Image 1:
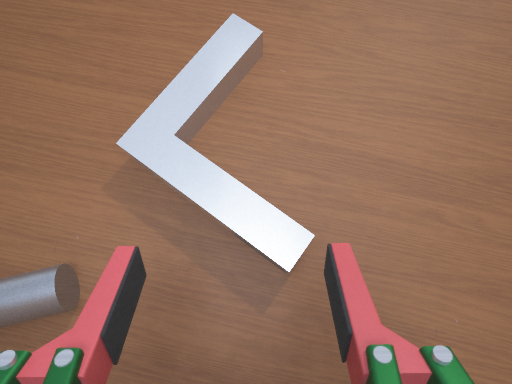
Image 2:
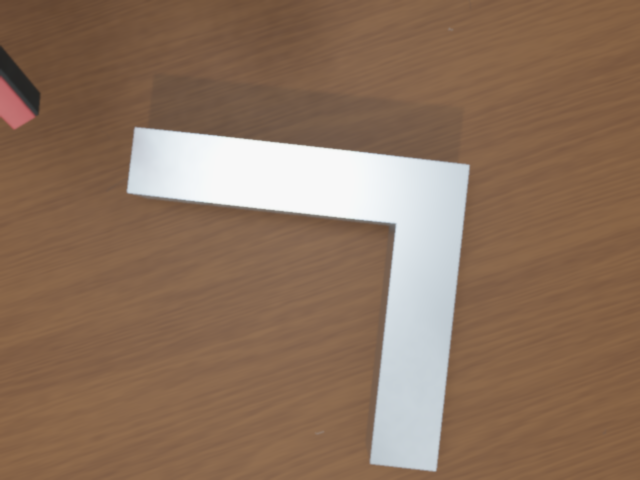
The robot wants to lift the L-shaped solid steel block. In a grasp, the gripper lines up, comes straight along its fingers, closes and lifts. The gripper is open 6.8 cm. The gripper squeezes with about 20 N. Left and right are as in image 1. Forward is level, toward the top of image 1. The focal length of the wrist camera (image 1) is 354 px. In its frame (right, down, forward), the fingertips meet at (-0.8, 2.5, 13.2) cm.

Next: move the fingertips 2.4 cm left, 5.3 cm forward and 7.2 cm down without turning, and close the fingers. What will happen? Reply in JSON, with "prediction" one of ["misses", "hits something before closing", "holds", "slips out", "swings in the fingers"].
{"prediction": "hits something before closing"}

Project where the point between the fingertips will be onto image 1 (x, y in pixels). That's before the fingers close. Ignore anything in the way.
(204, 180)
